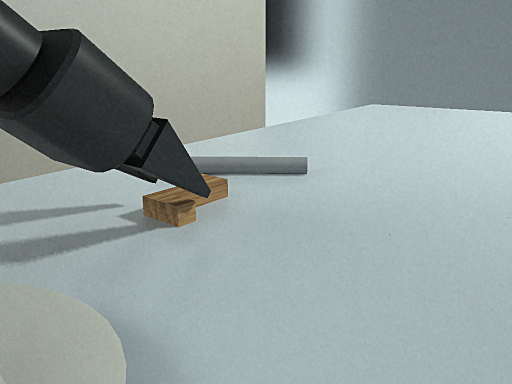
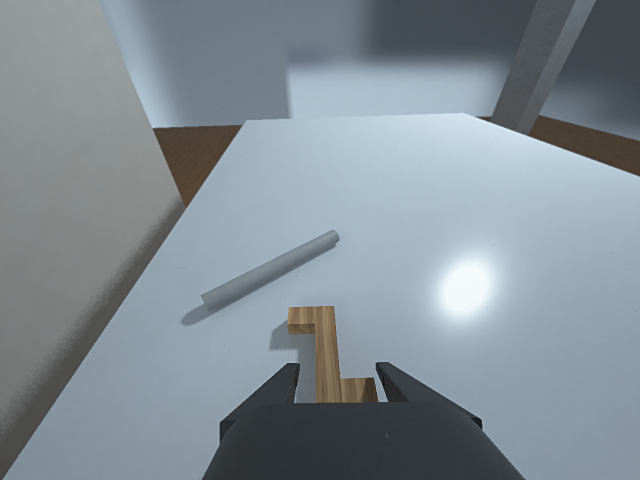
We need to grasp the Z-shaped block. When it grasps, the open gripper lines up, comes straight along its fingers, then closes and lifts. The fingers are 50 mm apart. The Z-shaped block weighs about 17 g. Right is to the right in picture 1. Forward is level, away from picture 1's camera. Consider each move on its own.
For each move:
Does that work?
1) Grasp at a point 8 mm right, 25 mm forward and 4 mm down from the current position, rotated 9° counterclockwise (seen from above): No
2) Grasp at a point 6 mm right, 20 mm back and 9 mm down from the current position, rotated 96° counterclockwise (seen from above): Yes
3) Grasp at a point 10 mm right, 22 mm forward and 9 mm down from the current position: Yes
